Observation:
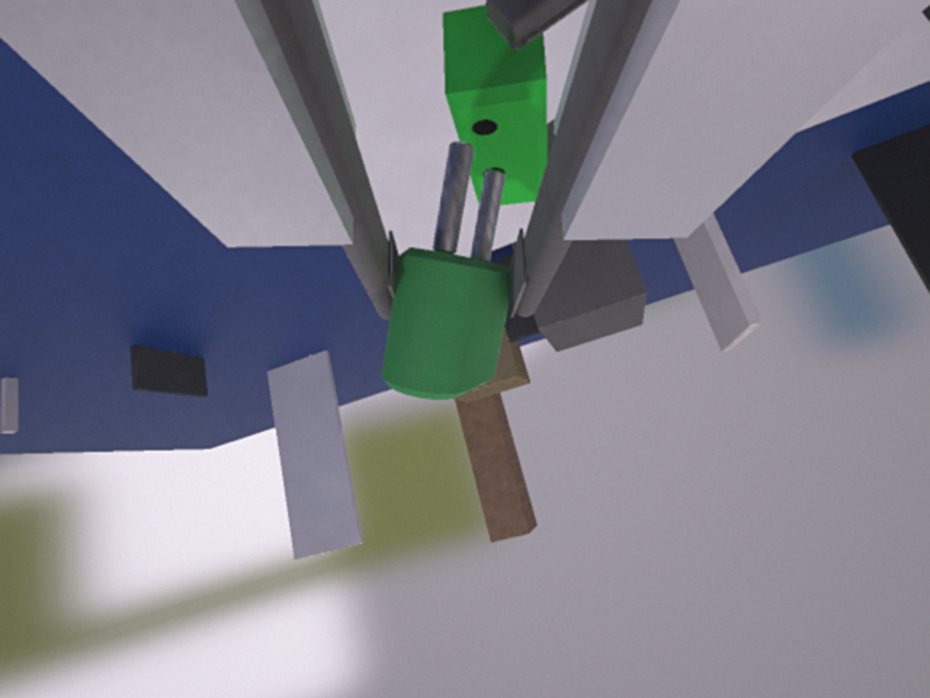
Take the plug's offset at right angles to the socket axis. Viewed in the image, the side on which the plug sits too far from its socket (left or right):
Left
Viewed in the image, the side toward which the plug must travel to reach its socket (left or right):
Right
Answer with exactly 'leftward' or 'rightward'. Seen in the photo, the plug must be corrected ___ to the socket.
rightward
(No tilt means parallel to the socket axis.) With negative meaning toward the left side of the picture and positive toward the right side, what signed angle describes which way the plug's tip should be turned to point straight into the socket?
-13°
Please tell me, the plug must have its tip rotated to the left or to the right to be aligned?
To the left.
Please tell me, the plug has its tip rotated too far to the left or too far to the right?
Too far to the right.
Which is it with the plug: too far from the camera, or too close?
Too close to the camera, 17 mm.
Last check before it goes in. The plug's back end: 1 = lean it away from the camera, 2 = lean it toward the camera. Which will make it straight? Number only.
2
